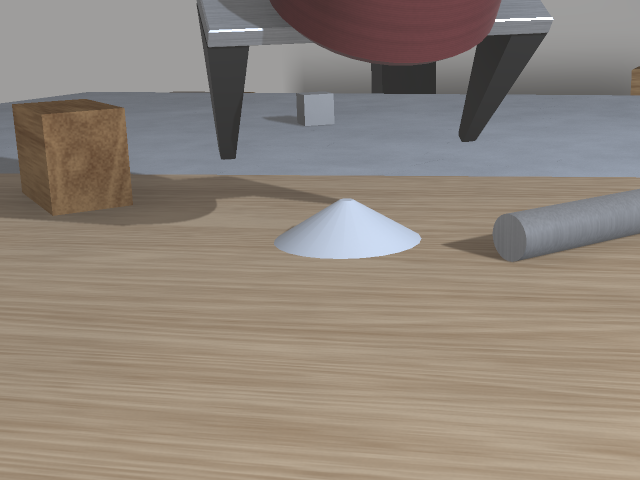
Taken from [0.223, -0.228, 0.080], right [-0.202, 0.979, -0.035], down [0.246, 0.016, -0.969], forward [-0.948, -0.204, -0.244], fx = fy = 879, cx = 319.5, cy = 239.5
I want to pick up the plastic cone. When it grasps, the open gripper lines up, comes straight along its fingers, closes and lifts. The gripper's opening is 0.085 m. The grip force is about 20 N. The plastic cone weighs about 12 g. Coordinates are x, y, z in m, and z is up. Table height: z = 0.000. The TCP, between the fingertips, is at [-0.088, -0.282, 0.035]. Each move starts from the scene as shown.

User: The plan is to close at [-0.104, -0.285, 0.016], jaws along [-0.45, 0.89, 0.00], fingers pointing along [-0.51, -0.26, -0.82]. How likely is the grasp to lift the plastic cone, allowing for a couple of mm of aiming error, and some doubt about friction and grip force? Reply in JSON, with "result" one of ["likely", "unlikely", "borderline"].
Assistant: {"result": "unlikely"}

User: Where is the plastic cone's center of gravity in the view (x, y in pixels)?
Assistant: [347, 228]

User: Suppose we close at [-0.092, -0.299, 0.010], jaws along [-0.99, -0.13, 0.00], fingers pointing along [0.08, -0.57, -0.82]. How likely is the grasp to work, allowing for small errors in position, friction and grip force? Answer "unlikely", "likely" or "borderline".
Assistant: unlikely

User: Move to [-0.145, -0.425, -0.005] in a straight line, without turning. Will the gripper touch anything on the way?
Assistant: Yes
